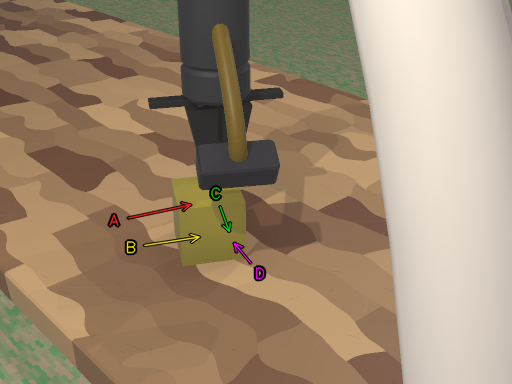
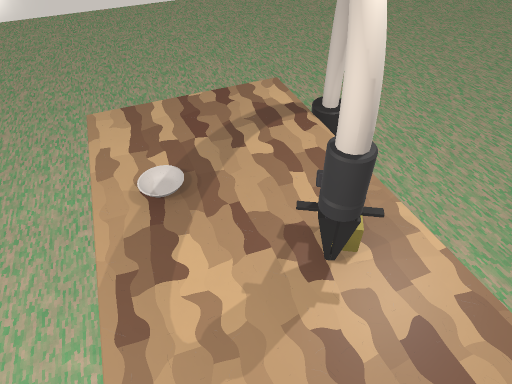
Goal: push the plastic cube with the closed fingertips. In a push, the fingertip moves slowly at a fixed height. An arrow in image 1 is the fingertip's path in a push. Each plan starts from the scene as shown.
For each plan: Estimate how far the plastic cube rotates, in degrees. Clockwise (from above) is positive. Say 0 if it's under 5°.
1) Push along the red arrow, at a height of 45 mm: 0
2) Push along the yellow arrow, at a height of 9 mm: 0
